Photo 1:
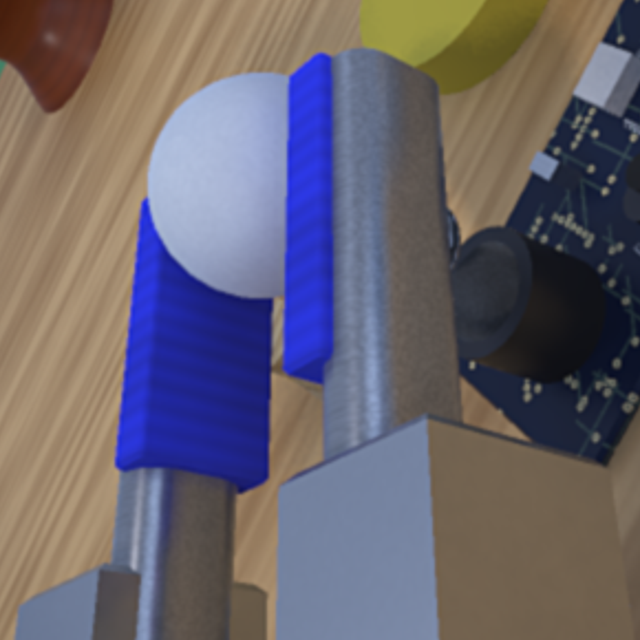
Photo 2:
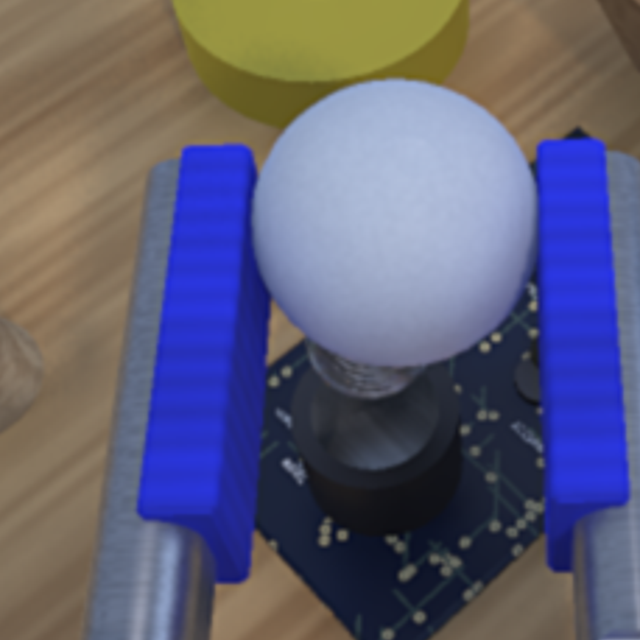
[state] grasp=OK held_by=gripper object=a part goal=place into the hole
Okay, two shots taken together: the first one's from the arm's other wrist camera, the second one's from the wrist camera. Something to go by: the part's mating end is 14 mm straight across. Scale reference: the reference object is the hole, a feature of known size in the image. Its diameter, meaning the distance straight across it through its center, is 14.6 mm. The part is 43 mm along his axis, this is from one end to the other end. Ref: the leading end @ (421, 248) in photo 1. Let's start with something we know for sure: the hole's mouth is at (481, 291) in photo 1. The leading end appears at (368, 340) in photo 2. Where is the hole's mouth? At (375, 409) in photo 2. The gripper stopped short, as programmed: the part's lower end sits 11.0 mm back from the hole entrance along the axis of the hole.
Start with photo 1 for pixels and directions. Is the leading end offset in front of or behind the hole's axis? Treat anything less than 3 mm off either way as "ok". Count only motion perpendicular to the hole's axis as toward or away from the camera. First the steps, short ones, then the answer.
Photo 1: leading end at (421, 248), hole at (481, 291)
Photo 2: leading end at (368, 340), hole at (375, 409)
Let g be the gap along the axis, d the offset away from photo 1's camera, and s the offset downward in photo 1
s ≈ -2.5 mm
In photo 1 it looks 9.6 mm out along the axis: 0.77 g + 0.64 d + 0.01 s = 9.6
In photo 2 it looks 0.7 mm across the axis (right is positive): -0.66 d - 0.75 s = 0.7
Solving: g = 11.0 mm, d = 1.8 mm
Answer: ok
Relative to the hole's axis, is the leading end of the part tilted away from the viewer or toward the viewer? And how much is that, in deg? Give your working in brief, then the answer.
If it were straight, the part would be seen about 54° from end-on
It's seen about 41° from end-on
Its rear end leans 54 - 41 = 13° toward the viewer, so its leading end points away from the viewer
Answer: 13° away
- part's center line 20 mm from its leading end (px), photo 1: (321, 208)
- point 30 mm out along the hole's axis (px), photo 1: (307, 224)
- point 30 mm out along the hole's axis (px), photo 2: (349, 273)
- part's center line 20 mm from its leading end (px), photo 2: (387, 267)
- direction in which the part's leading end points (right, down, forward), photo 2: [-0.22, 0.41, 0.88]
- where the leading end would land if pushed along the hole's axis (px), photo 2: (376, 385)
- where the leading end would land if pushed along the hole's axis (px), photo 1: (480, 271)
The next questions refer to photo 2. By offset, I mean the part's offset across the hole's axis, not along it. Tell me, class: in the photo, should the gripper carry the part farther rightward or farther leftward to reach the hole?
It should carry it farther leftward.
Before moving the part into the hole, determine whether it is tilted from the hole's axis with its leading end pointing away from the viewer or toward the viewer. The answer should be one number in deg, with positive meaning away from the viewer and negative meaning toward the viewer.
+10
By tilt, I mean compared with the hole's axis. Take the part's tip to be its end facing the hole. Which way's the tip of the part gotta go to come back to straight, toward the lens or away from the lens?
Toward
